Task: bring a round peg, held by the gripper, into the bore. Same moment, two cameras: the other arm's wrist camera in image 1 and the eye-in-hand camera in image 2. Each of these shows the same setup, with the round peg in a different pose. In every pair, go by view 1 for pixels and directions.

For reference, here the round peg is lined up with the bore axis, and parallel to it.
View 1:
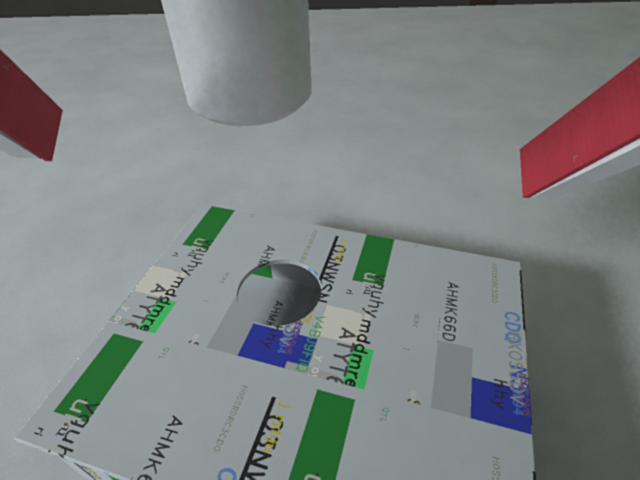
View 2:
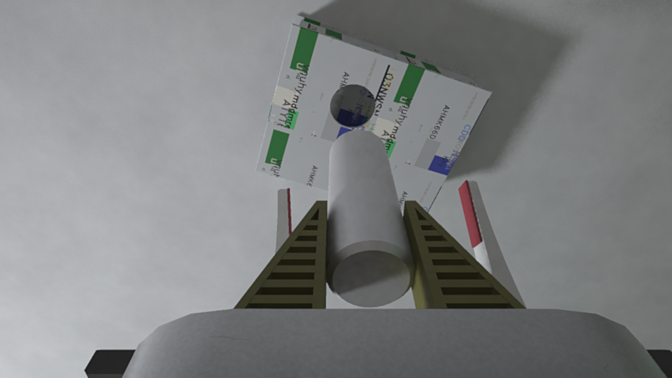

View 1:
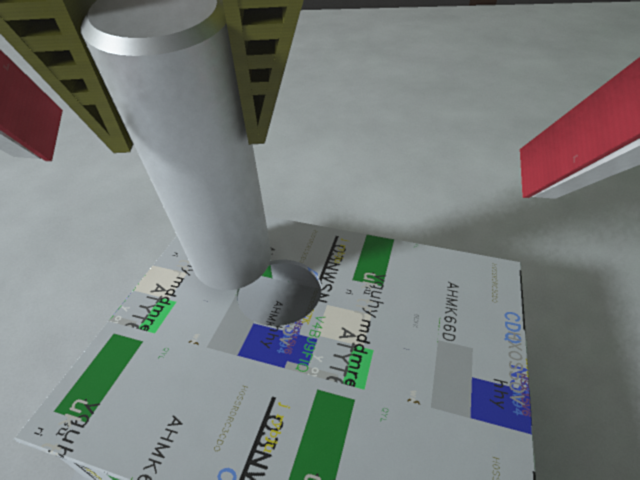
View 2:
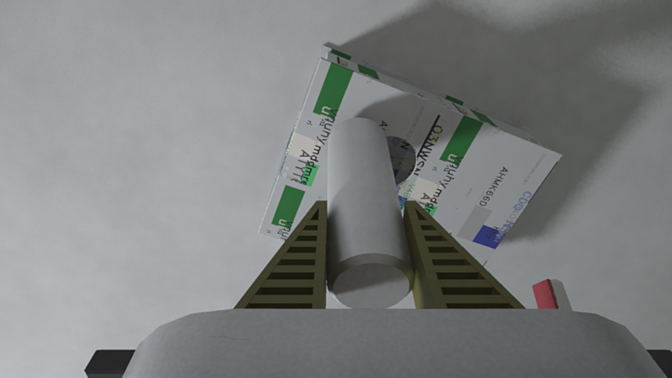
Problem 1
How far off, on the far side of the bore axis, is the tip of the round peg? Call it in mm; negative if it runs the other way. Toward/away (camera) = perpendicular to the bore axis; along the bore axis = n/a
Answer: 15

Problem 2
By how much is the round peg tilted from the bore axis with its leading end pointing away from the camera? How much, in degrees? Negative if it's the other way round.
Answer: 10

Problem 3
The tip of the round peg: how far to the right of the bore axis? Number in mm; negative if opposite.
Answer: -13
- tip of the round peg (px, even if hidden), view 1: (233, 258)
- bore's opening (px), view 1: (279, 290)
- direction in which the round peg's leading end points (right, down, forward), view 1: [0.00, 0.60, 0.80]

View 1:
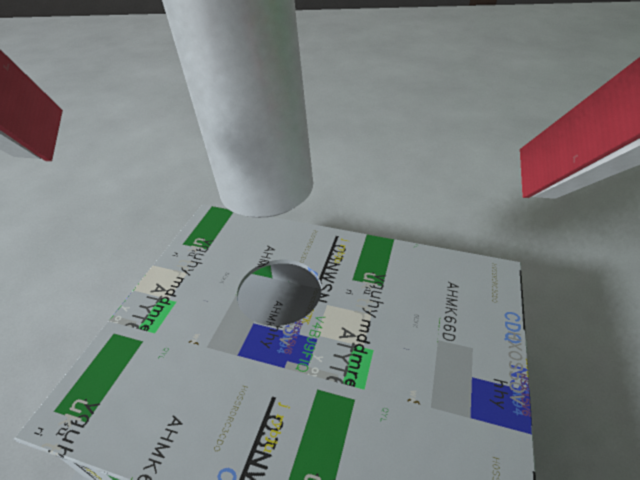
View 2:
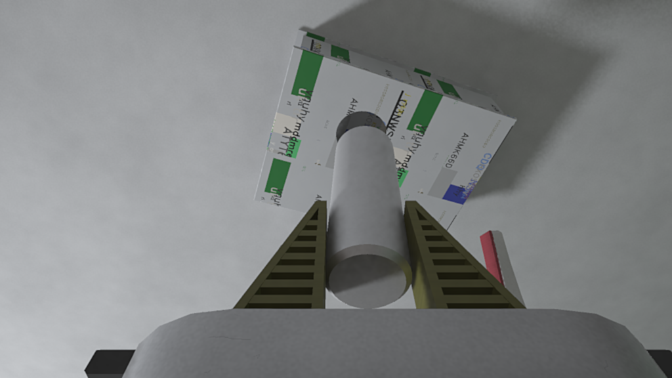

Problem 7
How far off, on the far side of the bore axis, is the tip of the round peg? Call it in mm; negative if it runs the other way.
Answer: 9

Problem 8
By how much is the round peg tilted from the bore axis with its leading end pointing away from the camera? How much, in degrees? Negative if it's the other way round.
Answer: -2
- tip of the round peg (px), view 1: (267, 192)
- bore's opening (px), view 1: (279, 290)
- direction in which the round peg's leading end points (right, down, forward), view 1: [0.07, 0.74, 0.67]

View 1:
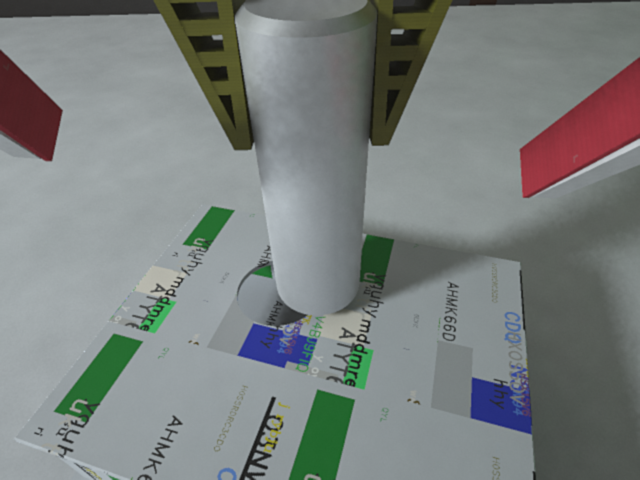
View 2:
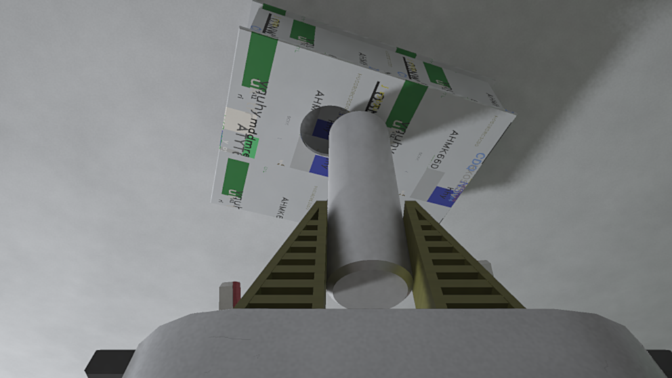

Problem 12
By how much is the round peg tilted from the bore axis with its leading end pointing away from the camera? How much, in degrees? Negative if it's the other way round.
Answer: 1

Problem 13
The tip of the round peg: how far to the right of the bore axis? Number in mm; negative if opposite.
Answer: 13
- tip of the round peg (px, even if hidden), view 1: (318, 284)
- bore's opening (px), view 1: (279, 290)
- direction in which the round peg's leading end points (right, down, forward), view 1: [0.02, 0.71, 0.70]

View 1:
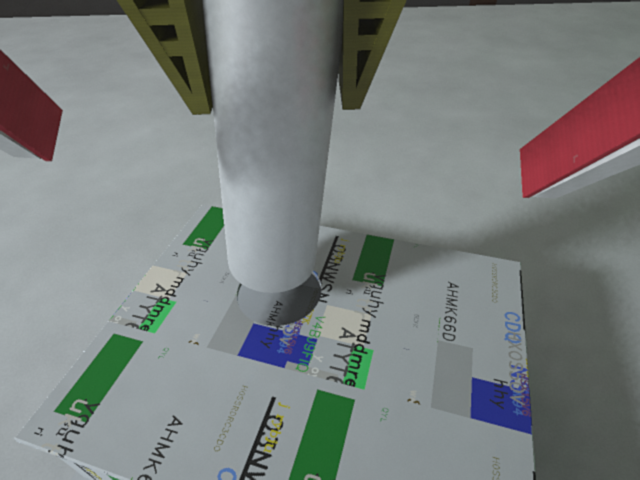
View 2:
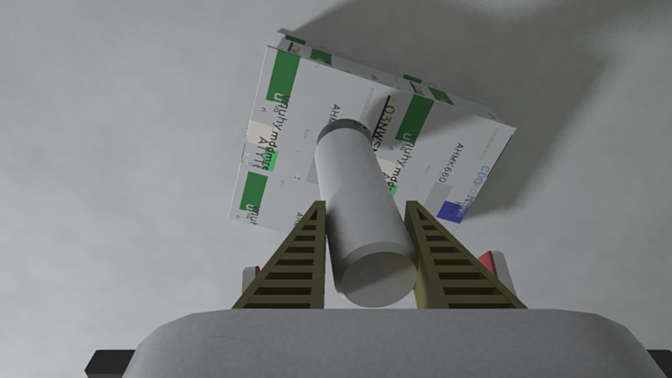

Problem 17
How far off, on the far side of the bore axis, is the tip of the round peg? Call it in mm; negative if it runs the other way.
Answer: 2

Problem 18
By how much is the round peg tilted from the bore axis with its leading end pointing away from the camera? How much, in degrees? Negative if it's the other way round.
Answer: 2

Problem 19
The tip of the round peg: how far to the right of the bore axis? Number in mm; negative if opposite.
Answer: -1
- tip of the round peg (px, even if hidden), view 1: (272, 262)
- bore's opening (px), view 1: (279, 290)
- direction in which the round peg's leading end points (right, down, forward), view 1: [-0.09, 0.71, 0.69]

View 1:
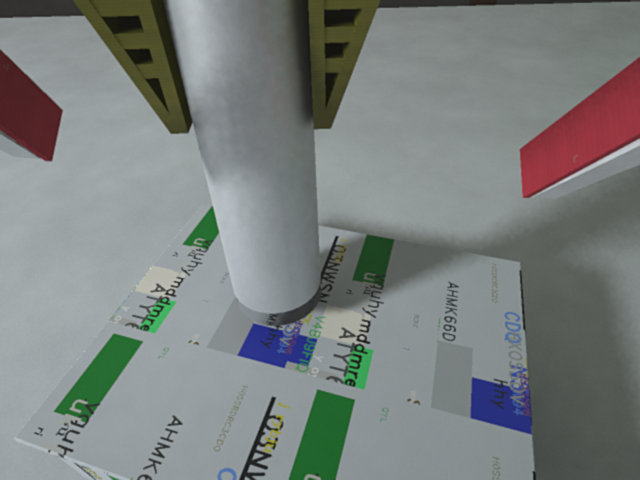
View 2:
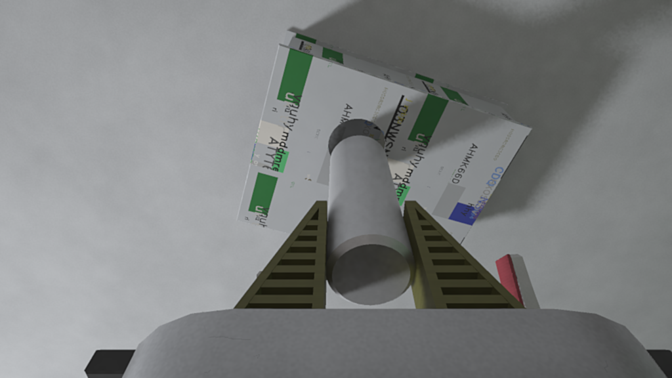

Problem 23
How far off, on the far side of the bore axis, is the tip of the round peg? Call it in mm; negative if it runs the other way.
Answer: -4

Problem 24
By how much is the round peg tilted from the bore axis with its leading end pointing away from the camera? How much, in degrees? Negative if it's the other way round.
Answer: -3
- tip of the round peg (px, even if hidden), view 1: (277, 283)
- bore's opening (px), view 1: (279, 290)
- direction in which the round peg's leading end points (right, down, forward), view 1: [0.03, 0.77, 0.64]
